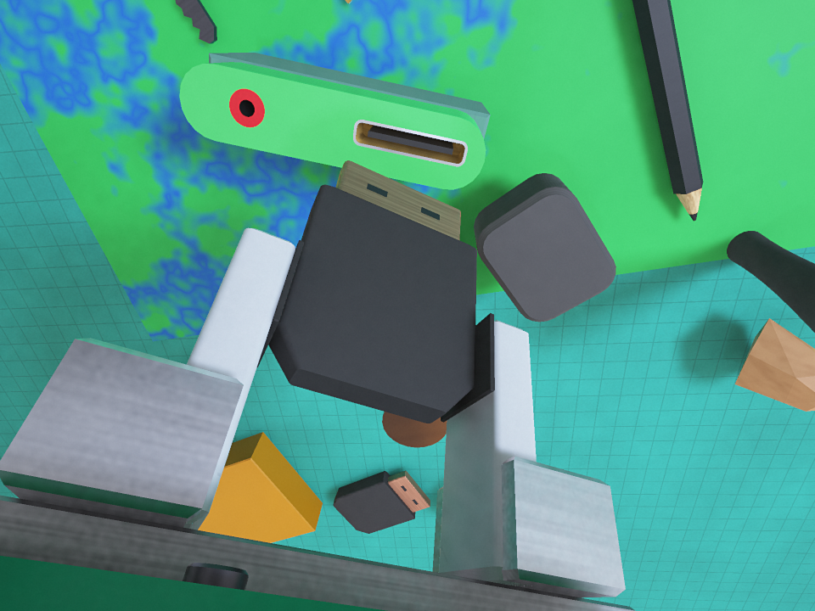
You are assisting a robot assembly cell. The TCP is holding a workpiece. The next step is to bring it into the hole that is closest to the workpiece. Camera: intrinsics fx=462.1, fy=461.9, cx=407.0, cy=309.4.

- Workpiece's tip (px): (402, 193)
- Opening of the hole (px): (410, 143)
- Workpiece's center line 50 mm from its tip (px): (369, 397)
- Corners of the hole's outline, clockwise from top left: (357, 121), (466, 144), (461, 164), (355, 142)
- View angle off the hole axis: 10°
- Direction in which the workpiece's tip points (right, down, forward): [0.10, -0.81, 0.58]
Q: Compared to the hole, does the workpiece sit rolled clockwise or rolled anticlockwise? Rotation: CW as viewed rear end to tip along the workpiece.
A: Clockwise
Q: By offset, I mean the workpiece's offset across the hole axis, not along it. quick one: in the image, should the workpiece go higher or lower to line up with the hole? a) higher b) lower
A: a
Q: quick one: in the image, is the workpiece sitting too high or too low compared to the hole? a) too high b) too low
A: b
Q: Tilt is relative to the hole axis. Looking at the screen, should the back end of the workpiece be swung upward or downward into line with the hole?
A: upward
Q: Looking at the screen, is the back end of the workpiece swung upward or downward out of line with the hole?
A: downward
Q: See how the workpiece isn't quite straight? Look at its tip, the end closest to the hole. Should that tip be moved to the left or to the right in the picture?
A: Left
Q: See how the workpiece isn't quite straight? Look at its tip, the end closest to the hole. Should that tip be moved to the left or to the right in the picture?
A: Left
